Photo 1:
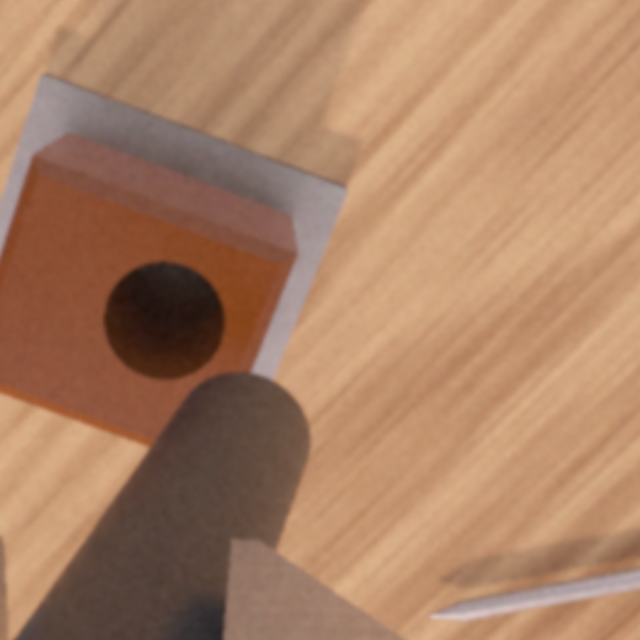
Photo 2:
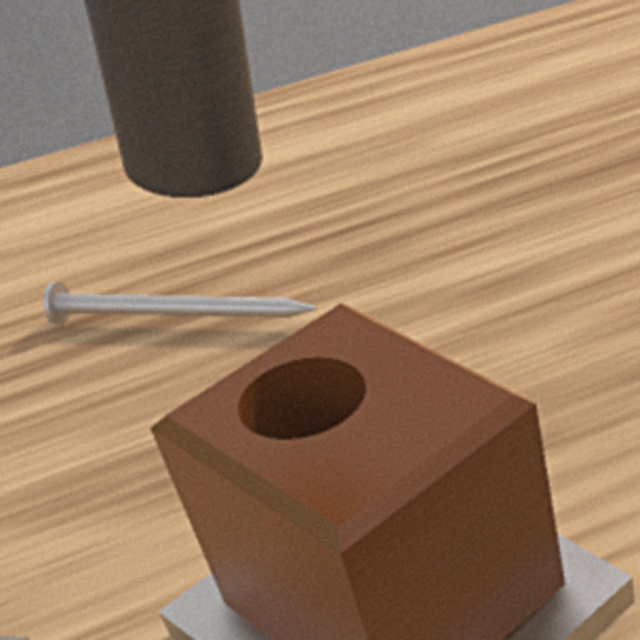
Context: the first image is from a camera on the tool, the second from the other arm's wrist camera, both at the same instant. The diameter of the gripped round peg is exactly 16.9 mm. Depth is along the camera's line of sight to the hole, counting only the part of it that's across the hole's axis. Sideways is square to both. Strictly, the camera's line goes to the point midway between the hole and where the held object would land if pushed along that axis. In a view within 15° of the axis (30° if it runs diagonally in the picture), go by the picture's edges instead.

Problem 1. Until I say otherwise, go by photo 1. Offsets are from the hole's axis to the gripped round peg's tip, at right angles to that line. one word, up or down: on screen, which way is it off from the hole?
down

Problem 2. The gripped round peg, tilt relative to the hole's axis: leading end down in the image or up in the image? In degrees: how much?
0°
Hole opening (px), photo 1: [164, 321]
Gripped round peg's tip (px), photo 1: [241, 438]
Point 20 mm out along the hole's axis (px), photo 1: [153, 357]
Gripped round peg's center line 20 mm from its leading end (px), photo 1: [211, 497]
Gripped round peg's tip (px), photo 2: [193, 159]
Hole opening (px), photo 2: [302, 397]
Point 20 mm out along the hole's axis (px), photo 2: [263, 274]
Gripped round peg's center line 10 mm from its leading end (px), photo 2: [179, 87]
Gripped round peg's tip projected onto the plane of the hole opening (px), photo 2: [257, 351]
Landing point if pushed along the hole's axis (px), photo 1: [244, 371]
